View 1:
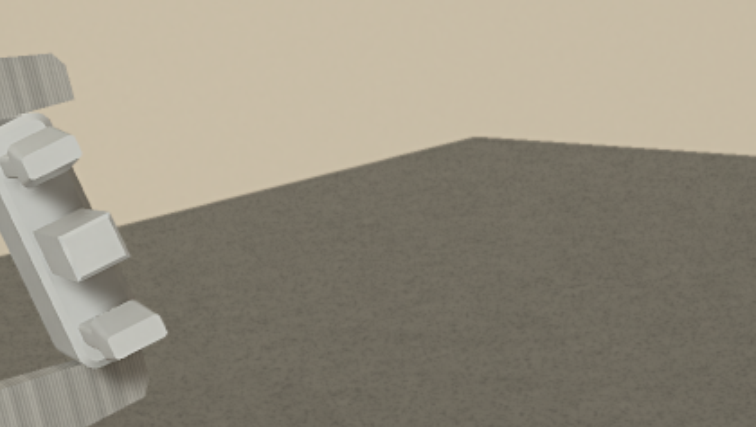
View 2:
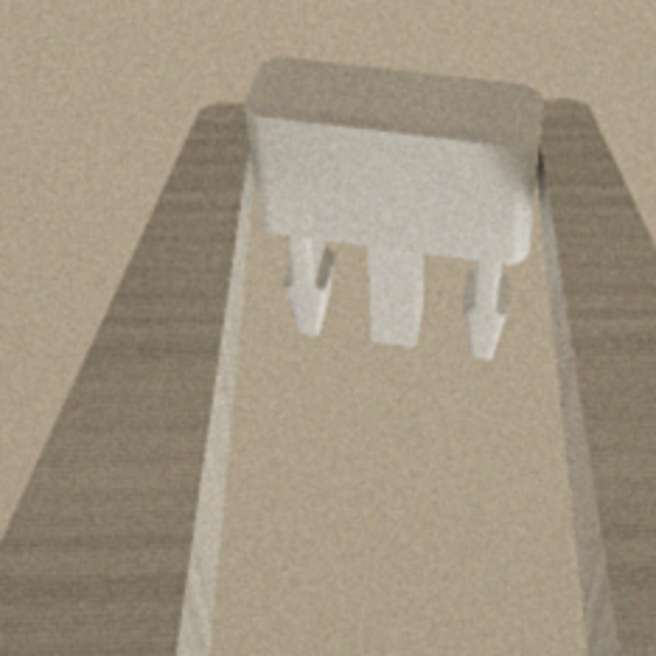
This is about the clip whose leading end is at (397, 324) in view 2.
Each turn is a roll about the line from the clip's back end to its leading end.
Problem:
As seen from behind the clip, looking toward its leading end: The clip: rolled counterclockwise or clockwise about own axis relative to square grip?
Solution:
Clockwise
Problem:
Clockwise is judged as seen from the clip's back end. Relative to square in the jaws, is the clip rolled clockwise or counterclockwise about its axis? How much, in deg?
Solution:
Clockwise, 10°
